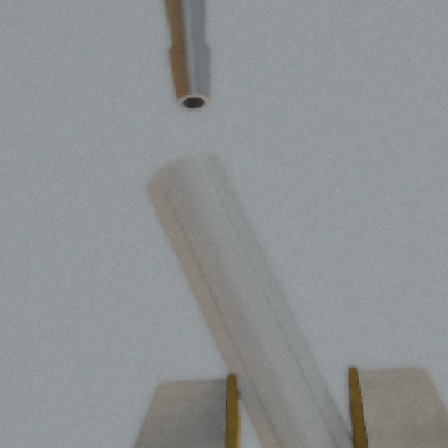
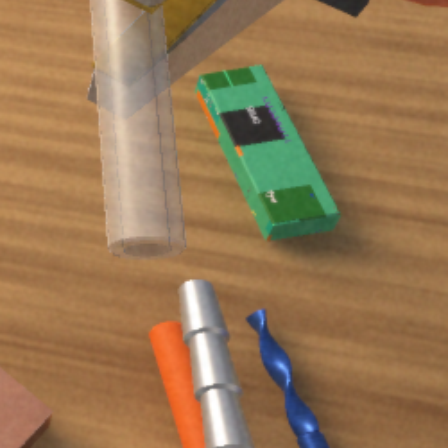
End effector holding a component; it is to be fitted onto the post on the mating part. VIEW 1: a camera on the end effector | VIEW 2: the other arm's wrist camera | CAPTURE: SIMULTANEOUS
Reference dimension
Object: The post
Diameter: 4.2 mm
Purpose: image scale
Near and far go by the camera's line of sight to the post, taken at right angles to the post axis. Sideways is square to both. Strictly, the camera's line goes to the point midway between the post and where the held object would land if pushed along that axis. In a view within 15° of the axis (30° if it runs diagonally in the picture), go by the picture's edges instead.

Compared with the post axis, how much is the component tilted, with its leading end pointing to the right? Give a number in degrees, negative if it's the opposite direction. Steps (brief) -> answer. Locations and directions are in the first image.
Leading end at [183, 173]
20 mm back along its center line: [266, 355]
If it were straight, that would be at [198, 372]
The difference has a component of 69.7 px to the right
At about 10.98 px/mm, that's 69.7 / 10.98 = 6.3 mm
Its rear end leans asin(6.3 / 20) = 18° that way, so its leading end points to the left
Answer: -18

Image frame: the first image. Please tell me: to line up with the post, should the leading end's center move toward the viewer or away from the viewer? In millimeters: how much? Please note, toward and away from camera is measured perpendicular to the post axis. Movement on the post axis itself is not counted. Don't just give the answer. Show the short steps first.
The first image: leading end at [183, 173], post at [193, 102]
The second image: leading end at [147, 250], post at [196, 289]
Let g be the gap along the axis, d the offset away from the first image's camera, and s the offset to the right in the first image
s ≈ -1.5 mm
In the first image it looks 6.6 mm out along the axis: 0.88 g + 0.48 d = 6.6
In the second image it looks -3.9 mm across the axis (right is positive): -0.96 d + 0.29 s = -3.9
Solving: g = 5.5 mm, d = 3.6 mm
Answer: 3.6 mm toward
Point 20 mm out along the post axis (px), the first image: [209, 299]
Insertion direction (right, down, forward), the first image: [-0.11, -0.95, 0.30]
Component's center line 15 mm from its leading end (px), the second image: [135, 116]
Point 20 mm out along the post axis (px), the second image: [163, 135]
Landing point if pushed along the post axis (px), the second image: [155, 296]
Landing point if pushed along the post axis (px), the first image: [179, 121]

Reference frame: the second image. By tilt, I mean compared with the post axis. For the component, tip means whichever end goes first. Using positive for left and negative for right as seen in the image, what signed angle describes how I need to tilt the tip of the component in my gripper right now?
-5°
